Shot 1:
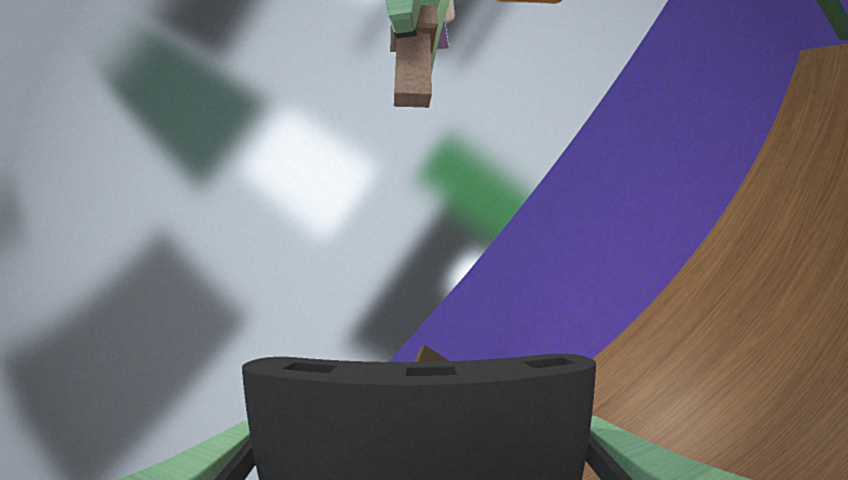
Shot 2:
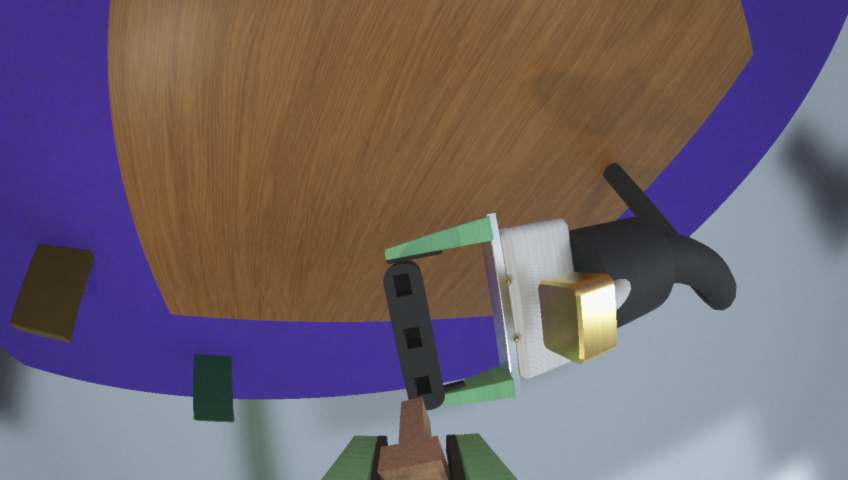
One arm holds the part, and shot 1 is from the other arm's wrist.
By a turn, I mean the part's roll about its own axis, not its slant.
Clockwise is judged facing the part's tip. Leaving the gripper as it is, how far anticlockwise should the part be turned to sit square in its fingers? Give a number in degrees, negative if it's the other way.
14.7
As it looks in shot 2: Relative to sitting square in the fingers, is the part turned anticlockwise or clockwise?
anticlockwise
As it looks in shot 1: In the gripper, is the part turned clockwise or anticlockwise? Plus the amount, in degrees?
clockwise, 14.7°
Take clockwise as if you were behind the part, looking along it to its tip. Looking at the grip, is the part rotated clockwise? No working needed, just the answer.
no
